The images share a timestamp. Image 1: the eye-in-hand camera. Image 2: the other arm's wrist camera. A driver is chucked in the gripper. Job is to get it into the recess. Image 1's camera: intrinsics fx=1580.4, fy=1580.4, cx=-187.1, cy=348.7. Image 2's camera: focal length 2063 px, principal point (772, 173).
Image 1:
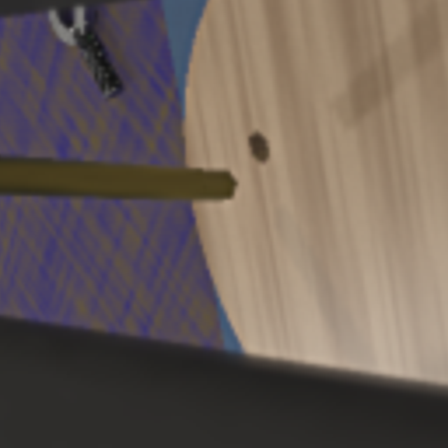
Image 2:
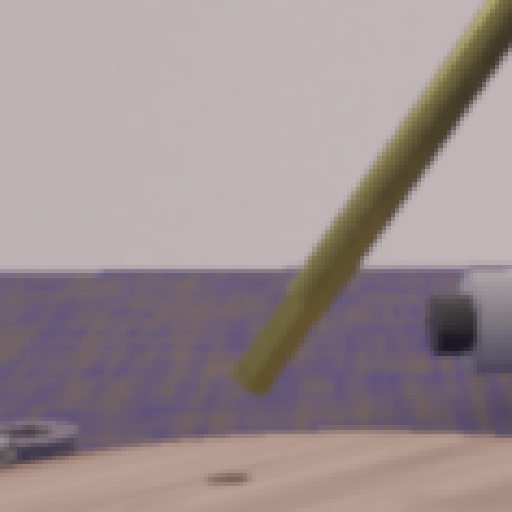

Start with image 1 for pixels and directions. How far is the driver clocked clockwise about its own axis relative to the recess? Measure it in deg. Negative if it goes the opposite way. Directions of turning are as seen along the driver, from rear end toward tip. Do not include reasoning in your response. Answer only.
18
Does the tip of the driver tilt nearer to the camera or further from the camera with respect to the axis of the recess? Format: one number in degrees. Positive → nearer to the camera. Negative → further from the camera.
-33
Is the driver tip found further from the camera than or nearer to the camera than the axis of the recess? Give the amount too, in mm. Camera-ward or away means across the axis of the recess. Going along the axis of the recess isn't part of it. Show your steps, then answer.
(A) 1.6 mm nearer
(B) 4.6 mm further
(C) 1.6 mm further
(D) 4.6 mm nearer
Image 1: tip at (223, 186), recess at (259, 147)
Image 2: tip at (248, 385), recess at (229, 478)
Let g be the gap along the axis, d the offset away from image 1's camera, and s the offset downward in image 1
s ≈ 3.4 mm
In image 1 it looks 5.9 mm out along the axis: 0.83 g + 0.55 d = 5.9
In image 2 it looks 1.8 mm across the axis (right is positive): -0.82 d - 0.57 s = 1.8
Solving: g = 10.1 mm, d = -4.6 mm
=> D
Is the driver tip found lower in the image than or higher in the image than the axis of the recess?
Lower
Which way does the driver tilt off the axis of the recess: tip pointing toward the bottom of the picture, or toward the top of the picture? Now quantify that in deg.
10° down
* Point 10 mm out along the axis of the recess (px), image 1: (199, 168)
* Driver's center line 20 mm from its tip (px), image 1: (151, 182)
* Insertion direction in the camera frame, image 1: [0.90, -0.32, 0.28]
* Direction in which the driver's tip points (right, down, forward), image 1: [0.66, -0.06, 0.75]
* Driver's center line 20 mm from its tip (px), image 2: (367, 213)
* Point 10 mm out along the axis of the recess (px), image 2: (228, 376)
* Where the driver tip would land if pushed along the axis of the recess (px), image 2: (248, 491)
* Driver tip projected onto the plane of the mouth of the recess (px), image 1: (284, 164)
